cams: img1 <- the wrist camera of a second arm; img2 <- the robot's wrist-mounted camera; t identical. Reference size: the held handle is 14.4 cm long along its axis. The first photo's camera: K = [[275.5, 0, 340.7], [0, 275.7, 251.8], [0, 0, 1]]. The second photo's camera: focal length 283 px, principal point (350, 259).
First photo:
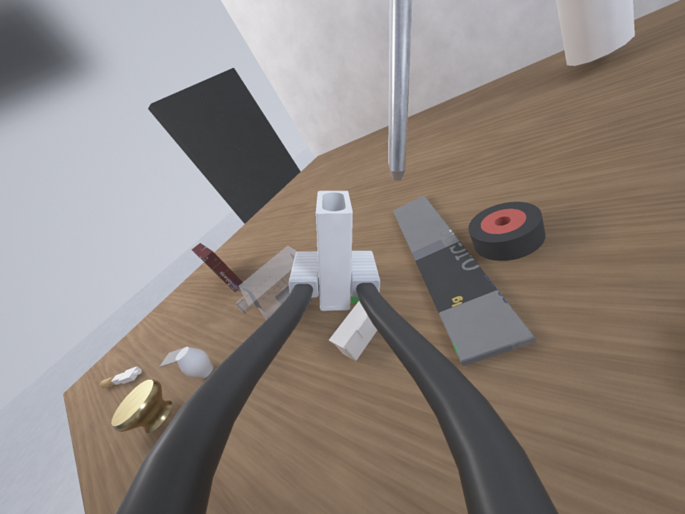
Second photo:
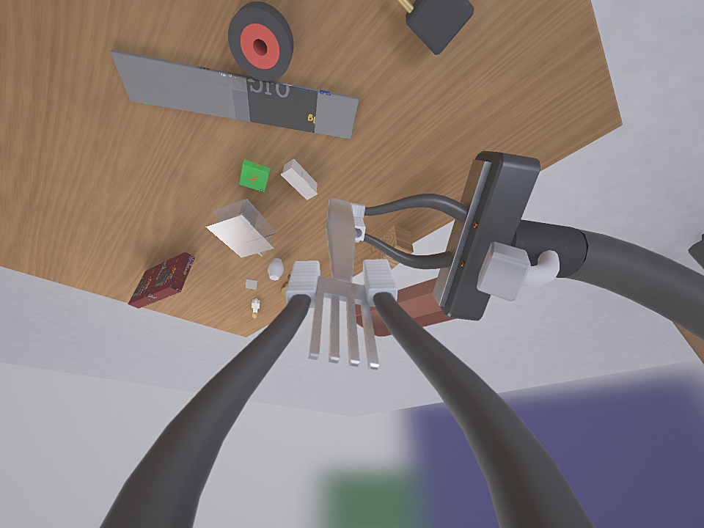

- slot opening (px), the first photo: (333, 201)
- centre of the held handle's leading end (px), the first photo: (396, 176)
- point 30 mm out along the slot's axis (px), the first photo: (332, 99)
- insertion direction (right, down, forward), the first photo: [0.00, 0.87, 0.49]
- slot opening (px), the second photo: (349, 232)
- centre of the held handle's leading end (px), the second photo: (340, 202)
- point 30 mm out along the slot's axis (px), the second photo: (351, 246)
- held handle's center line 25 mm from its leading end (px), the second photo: (340, 213)
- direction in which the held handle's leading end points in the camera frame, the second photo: [-0.04, -0.46, 0.88]
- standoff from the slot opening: 5.3 mm
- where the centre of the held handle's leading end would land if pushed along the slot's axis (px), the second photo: (340, 200)
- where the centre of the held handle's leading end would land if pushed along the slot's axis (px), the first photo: (394, 191)

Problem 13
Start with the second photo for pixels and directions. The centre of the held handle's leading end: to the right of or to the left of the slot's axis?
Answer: left

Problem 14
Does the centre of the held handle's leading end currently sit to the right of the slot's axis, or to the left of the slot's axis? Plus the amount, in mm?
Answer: left, 7.0 mm

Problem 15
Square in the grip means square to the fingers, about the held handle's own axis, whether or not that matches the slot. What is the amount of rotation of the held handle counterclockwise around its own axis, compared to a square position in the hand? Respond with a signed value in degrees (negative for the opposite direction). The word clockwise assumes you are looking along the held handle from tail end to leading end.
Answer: -16

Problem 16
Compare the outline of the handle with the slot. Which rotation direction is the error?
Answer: Clockwise

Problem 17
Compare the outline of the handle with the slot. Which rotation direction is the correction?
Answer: Counterclockwise

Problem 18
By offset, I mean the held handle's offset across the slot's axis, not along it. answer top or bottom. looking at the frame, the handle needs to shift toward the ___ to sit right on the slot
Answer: bottom

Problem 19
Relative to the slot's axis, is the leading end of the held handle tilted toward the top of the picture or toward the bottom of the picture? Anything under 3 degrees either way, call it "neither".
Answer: up

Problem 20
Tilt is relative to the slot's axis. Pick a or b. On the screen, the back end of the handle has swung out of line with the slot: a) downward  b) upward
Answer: a

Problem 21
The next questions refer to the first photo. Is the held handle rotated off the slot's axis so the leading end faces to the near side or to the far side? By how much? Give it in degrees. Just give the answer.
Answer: far side, 1 degree
